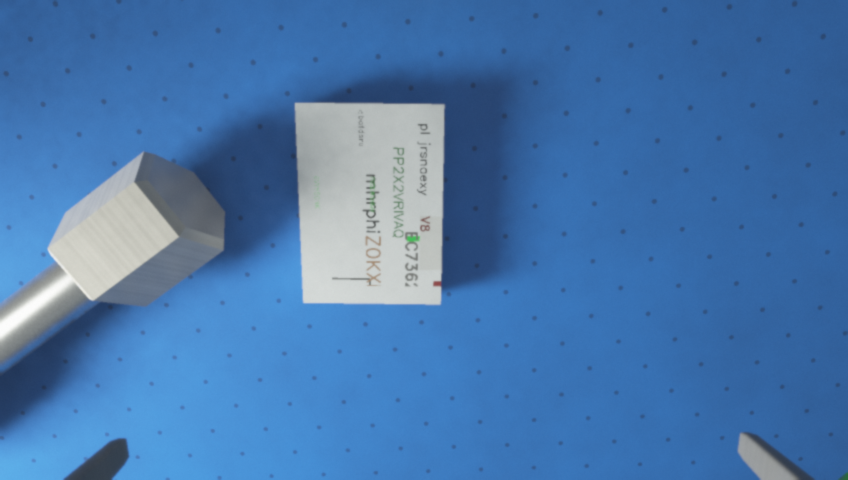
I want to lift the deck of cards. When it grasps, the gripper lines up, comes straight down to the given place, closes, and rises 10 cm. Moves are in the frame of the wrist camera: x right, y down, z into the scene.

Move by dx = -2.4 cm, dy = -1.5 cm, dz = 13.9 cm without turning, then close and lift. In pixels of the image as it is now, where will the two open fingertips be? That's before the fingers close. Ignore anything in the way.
(258, 287) and (491, 284)

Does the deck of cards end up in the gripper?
Yes.

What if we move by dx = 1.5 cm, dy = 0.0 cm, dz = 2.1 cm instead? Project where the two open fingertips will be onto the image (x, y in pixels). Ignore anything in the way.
(254, 407) and (745, 402)

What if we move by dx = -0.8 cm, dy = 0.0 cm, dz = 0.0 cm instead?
(82, 448) and (693, 442)
